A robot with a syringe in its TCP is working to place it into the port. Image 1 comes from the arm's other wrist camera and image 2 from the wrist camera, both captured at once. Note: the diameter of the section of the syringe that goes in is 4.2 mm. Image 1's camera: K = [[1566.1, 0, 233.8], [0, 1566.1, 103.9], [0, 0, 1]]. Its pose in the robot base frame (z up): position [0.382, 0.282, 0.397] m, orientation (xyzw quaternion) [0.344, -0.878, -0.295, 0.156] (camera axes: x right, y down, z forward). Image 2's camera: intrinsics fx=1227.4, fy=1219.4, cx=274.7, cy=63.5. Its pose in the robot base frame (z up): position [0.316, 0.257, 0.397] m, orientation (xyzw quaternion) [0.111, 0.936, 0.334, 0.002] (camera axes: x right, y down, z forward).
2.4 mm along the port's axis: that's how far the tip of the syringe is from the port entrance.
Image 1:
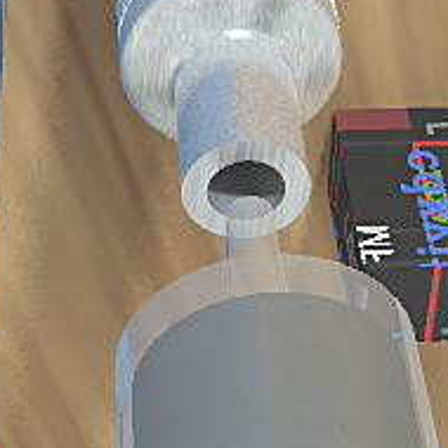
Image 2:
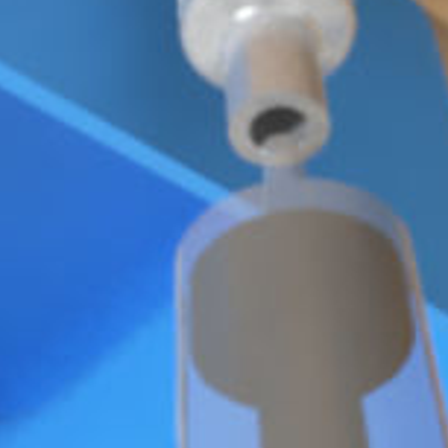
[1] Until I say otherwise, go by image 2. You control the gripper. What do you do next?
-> It's lined up and straight, so slide it straight in.
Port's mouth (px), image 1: (246, 190)
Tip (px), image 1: (249, 213)
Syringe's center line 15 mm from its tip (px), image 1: (267, 376)
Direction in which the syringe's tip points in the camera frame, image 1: [-0.07, -0.63, 0.78]
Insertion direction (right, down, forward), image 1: [-0.07, -0.63, 0.78]
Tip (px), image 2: (281, 147)
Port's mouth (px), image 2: (279, 129)
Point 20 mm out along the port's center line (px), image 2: (298, 299)
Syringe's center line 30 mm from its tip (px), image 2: (313, 435)
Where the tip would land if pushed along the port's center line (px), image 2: (279, 129)
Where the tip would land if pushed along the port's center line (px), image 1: (246, 190)
